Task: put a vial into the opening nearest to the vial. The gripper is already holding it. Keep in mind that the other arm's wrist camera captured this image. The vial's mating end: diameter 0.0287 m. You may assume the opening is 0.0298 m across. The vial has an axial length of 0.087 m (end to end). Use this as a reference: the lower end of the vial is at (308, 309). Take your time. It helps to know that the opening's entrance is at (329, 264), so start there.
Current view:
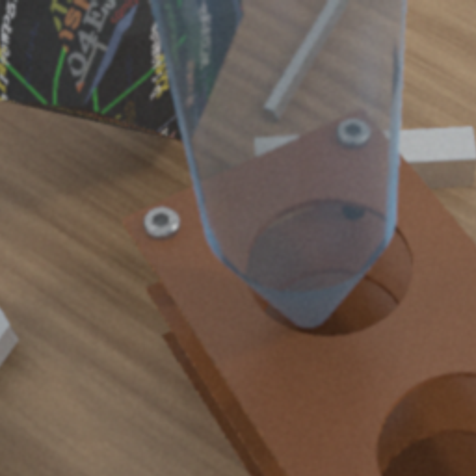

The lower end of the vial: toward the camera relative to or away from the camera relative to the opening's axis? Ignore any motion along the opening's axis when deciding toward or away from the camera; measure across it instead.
Toward
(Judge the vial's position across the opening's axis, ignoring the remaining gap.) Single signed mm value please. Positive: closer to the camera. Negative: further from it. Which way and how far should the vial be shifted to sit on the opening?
-9.3
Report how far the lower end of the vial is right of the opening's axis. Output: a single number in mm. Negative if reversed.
-4.1
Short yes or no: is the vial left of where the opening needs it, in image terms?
Yes
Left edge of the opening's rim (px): (244, 269)
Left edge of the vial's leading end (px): (287, 311)
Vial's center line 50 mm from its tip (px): (288, 85)
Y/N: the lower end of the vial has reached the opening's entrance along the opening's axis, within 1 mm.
Yes
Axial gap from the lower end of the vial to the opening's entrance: 0.1 mm
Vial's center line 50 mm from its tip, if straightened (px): (288, 85)
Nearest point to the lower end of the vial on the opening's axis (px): (329, 264)
